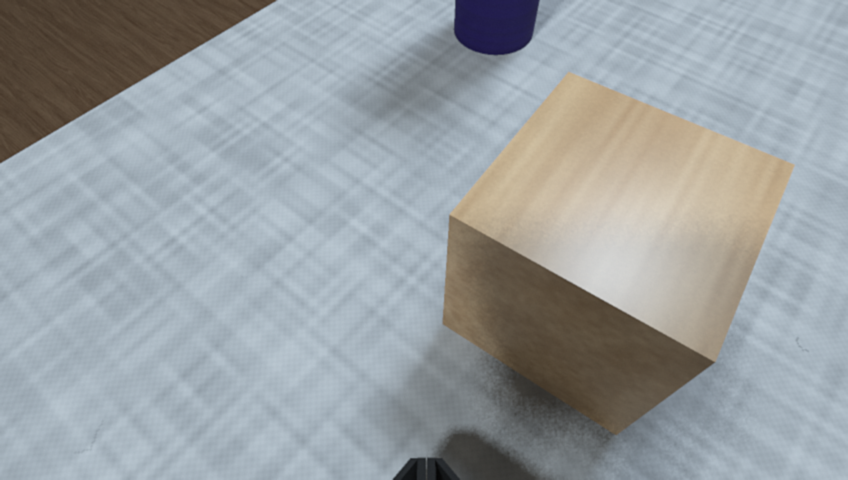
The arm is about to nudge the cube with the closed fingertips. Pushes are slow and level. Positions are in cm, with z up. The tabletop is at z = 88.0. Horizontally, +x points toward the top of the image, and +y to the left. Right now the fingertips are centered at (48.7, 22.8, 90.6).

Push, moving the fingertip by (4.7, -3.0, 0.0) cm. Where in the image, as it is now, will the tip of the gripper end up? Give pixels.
(543, 272)

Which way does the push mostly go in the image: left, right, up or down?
up

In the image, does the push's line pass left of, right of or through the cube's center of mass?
Left of it

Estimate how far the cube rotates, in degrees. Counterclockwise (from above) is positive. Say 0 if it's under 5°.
-12

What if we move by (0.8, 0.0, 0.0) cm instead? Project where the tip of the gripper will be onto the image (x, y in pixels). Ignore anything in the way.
(426, 437)
